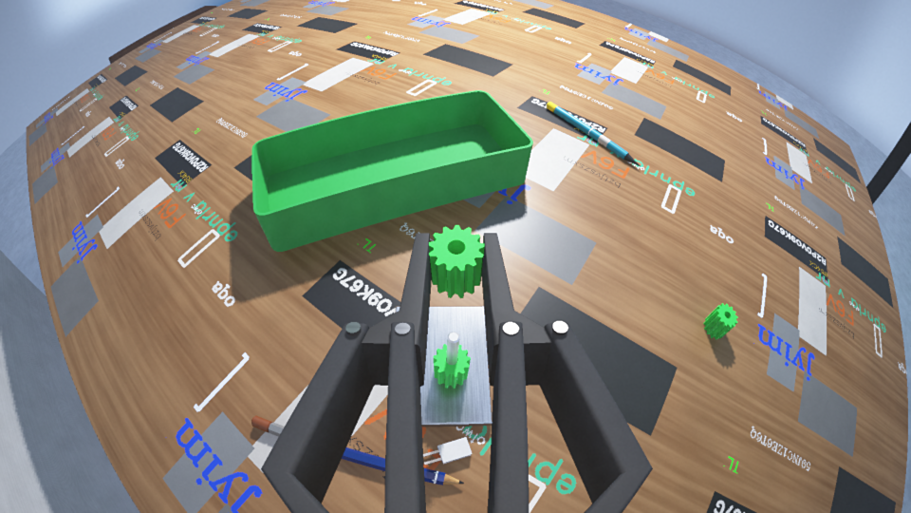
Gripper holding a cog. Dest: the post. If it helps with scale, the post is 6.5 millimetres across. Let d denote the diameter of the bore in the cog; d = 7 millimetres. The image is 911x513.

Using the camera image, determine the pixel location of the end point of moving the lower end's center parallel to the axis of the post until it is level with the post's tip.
[453, 322]
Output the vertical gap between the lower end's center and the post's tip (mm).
43
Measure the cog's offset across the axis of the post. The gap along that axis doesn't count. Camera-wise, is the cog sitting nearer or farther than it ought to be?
farther
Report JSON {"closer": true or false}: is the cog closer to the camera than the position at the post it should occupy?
{"closer": false}
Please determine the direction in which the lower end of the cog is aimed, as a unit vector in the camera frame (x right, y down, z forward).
[0.01, 0.56, 0.83]
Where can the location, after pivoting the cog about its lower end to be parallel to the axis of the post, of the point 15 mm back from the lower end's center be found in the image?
[457, 255]
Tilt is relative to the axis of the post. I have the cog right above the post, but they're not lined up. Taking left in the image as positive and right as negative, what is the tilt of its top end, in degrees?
2°
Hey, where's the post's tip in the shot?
[453, 336]
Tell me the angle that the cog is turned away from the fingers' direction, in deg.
72
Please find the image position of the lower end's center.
[456, 276]
